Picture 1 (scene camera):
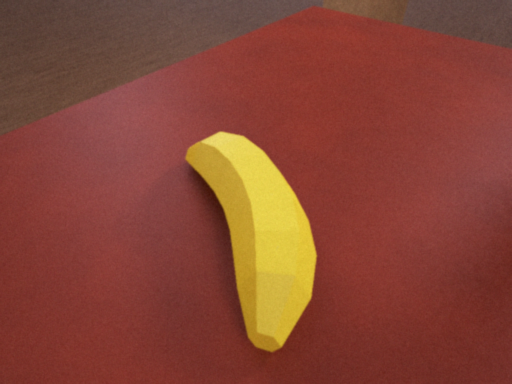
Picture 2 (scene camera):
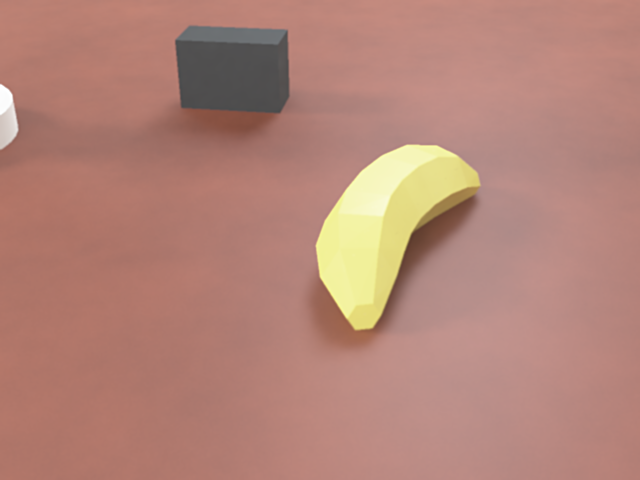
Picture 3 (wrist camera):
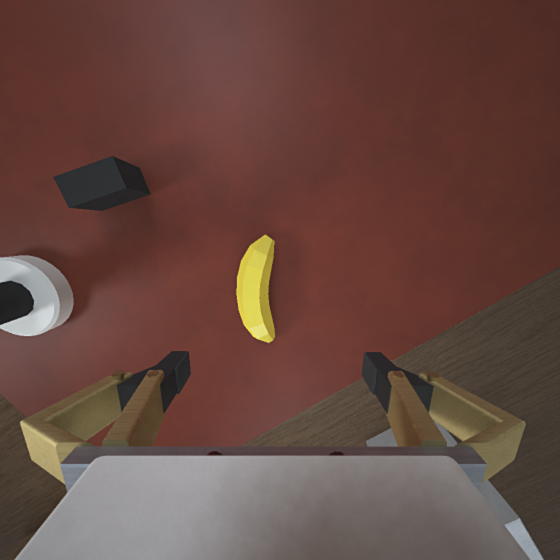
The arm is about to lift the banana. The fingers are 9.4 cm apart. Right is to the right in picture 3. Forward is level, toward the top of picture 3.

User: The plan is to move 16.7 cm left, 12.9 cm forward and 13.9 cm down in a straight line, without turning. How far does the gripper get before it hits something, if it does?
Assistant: About 19.1 cm
